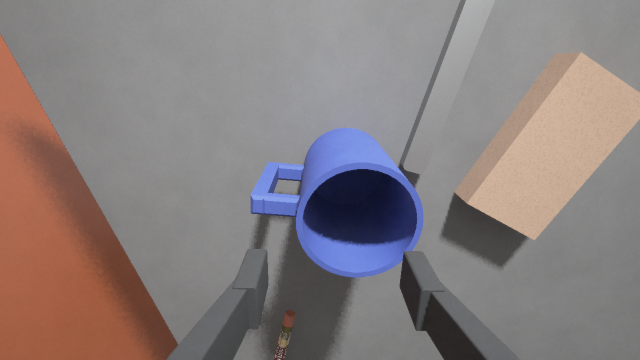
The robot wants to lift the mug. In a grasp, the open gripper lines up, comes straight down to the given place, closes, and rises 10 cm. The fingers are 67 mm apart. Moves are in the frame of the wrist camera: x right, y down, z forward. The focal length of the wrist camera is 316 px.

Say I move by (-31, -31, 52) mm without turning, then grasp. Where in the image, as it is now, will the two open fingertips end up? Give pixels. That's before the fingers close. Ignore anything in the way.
(235, 199) and (335, 200)

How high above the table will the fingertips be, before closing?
62 mm

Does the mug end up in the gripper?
Yes.

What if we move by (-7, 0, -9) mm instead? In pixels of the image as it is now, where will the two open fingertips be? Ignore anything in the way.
(250, 273) and (391, 275)

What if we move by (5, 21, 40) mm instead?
(286, 283) and (393, 284)

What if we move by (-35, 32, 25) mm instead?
(215, 311) and (330, 313)

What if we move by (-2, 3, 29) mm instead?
(273, 259) and (385, 260)

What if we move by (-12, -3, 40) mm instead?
(258, 245) and (364, 246)

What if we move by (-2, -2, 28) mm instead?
(273, 251) and (386, 252)

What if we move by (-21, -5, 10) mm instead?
(231, 253) and (356, 255)

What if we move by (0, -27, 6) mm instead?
(270, 212) and (398, 214)
